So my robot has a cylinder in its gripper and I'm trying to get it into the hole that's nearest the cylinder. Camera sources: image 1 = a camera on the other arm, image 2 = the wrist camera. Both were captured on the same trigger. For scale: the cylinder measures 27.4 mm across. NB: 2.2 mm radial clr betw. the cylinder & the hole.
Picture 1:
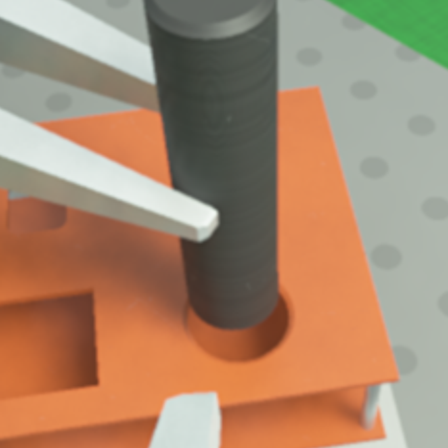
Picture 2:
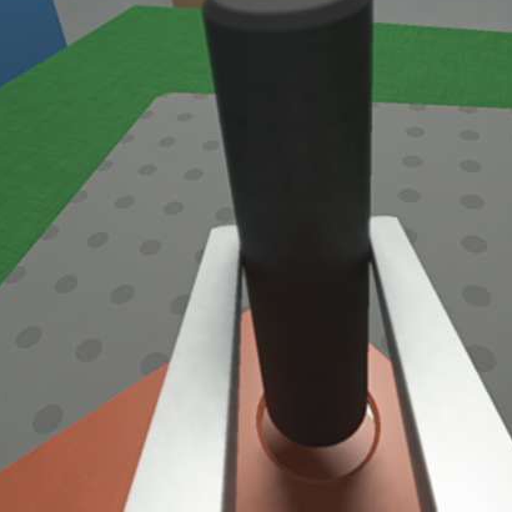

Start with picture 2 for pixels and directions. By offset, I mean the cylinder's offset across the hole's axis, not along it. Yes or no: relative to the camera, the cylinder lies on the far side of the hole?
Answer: No
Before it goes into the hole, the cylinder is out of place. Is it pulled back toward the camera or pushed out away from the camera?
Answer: Pulled back
